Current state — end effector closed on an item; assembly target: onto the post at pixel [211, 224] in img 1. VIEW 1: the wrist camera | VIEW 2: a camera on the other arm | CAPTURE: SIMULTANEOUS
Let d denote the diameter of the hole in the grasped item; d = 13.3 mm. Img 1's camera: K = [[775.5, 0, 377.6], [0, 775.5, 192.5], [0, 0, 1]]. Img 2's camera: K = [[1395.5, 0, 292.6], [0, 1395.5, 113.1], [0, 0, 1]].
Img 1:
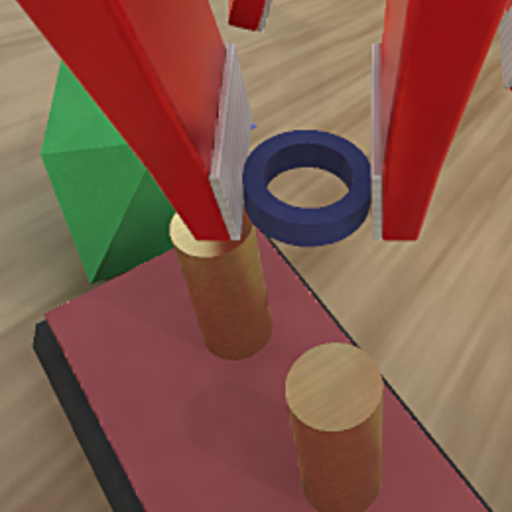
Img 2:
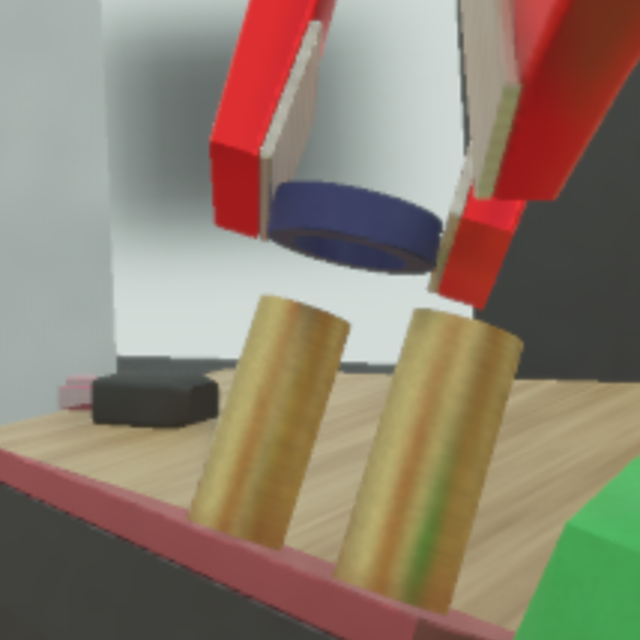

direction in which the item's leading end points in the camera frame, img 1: [-0.10, 0.67, 0.73]
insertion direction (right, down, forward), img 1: [0.00, 0.68, 0.74]
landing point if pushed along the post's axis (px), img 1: (309, 213)
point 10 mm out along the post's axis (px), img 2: (492, 242)
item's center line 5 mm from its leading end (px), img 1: (308, 176)
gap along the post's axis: 0.36 cm
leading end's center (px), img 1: (307, 198)
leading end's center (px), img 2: (349, 253)
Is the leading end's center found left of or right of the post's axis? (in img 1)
right
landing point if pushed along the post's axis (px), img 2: (339, 283)
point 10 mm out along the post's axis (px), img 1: (200, 179)
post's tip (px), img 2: (467, 327)
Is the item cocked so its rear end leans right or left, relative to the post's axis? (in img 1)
right
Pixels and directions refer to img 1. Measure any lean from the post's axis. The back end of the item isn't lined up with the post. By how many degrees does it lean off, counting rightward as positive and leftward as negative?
+5°
